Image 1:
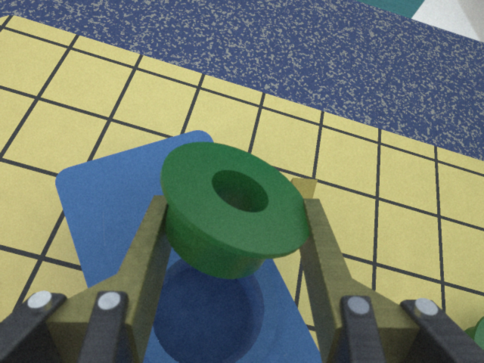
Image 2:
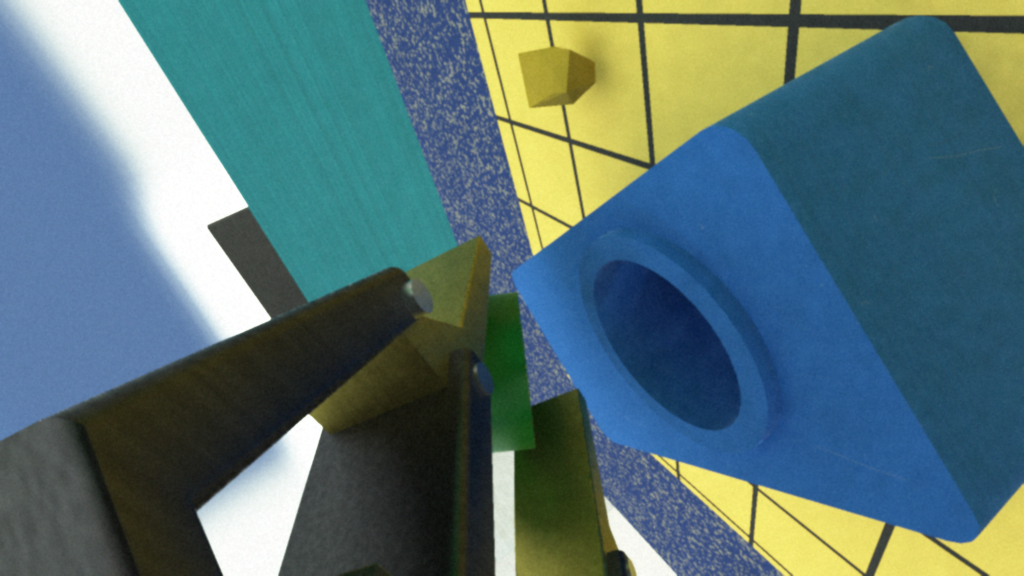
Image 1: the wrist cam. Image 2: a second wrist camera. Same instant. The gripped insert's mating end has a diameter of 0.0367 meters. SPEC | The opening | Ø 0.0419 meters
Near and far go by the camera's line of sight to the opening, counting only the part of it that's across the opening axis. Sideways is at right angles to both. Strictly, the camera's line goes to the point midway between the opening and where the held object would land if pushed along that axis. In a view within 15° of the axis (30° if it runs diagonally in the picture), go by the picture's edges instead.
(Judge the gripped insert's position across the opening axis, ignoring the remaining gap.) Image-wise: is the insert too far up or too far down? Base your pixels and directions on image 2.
Too far up

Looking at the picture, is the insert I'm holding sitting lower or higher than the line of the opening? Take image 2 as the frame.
higher

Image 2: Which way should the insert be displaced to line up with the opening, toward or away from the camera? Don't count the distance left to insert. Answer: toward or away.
toward

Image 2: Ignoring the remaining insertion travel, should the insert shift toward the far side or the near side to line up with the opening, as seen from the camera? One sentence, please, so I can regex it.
It should shift toward the near side.

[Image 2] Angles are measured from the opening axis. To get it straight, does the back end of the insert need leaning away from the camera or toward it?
Toward the camera

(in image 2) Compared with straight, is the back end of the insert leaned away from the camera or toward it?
Away from the camera

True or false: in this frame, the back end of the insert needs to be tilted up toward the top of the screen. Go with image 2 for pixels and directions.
False

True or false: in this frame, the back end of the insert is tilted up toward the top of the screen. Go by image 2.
True
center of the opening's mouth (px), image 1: [209, 306]
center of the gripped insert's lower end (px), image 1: [217, 233]
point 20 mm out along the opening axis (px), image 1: [216, 299]
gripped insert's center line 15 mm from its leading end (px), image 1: [234, 201]
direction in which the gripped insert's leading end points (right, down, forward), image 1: [-0.40, 0.74, 0.53]
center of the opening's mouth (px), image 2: [657, 346]
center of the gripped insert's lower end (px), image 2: [526, 368]
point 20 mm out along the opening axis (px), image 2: [585, 397]
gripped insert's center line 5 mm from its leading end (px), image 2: [505, 370]
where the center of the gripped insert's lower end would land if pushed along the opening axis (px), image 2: [599, 320]
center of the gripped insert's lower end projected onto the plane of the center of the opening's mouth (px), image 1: [209, 250]
